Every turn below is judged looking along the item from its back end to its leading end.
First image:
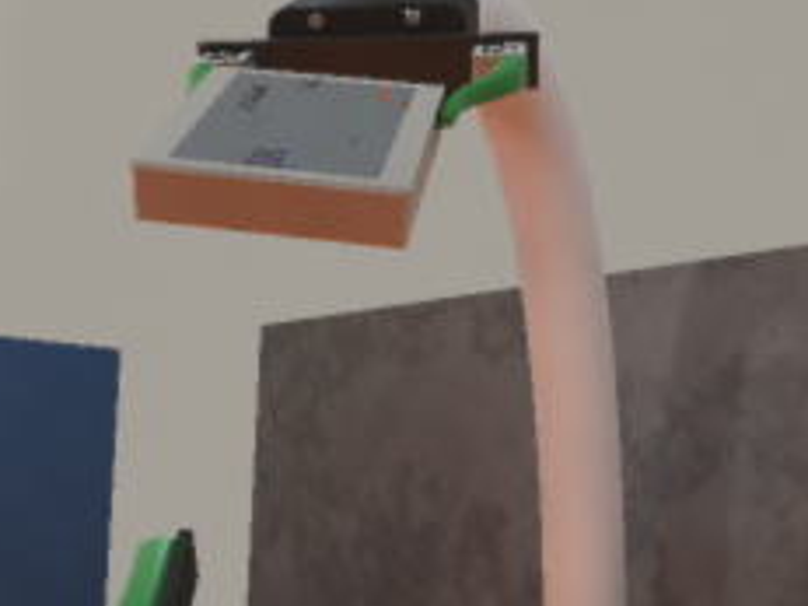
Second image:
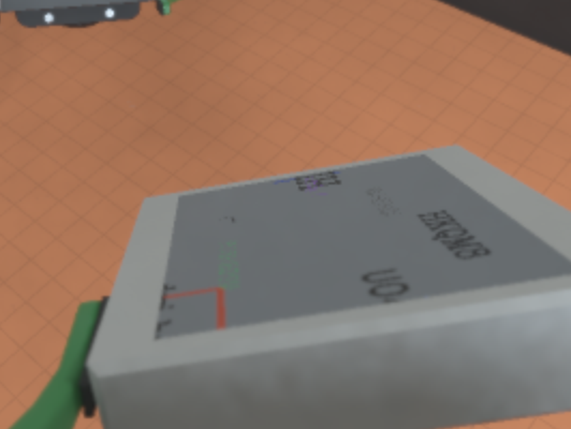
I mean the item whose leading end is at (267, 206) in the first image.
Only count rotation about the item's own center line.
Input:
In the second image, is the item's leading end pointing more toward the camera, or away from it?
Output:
away
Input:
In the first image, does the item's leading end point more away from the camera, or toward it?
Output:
toward
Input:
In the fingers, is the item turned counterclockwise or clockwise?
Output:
counterclockwise
